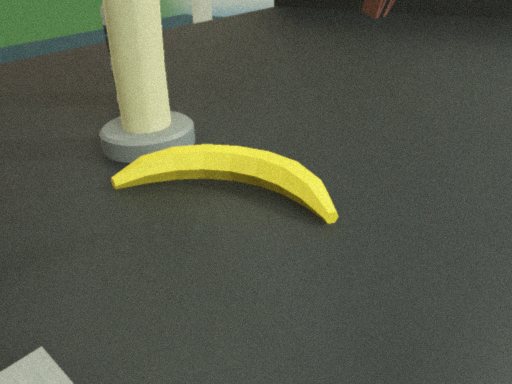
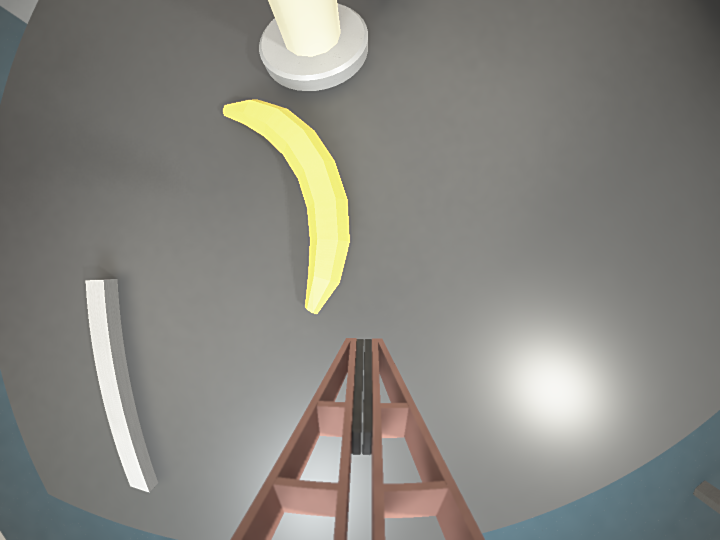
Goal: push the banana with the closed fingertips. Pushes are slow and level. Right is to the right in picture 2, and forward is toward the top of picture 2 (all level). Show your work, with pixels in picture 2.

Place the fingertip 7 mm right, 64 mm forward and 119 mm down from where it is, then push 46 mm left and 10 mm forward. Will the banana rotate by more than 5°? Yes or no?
Center of mass: (302, 177)
Path: (375, 212) to (309, 199)
Looking along the push, its line passes 15 mm left of the center of mass.
Pushing on the left turns it clockwise.
Answer: Yes
